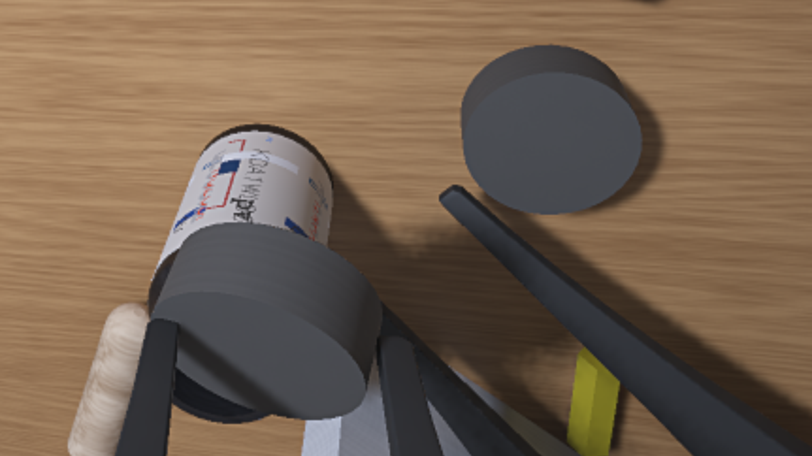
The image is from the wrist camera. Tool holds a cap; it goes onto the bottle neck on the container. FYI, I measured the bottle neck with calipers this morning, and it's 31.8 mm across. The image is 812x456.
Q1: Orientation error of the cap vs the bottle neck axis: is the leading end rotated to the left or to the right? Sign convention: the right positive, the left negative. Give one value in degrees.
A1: +5

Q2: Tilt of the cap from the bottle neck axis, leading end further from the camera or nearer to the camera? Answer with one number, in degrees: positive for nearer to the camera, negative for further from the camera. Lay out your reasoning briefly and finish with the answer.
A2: Leading end at (277, 288)
10 mm back along its center line: (261, 337)
If it were straight, that would be at (269, 328)
The difference has a component of 13.3 px further from the camera
At about 4.39 px/mm, that's 13.3 / 4.39 = 3.0 mm
Its back end leans asin(3.0 / 10) = 17° that way, so its leading end points nearer to the camera
So: +17

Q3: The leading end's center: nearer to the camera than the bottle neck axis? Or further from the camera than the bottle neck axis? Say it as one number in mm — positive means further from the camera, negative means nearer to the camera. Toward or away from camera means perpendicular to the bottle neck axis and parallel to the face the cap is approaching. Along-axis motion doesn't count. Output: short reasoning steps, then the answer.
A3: Leading end at (277, 288), bottle neck at (215, 369)
Gap along the axis ≈ 8.3 mm
Pushed straight on, it lands at (283, 258)
Its miss has a component of 124.3 px nearer to the camera
Scale that way ≈ 3.84 px/mm
Offset = 124.3 / 3.84 = 32.4 mm
So: -32.4
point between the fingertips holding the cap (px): (277, 334)
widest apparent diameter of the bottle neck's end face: 150 px
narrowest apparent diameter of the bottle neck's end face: 106 px
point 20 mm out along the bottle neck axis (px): (195, 450)
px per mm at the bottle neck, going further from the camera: 3.5
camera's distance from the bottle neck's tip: 19.5 cm
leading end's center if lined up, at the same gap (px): (207, 401)
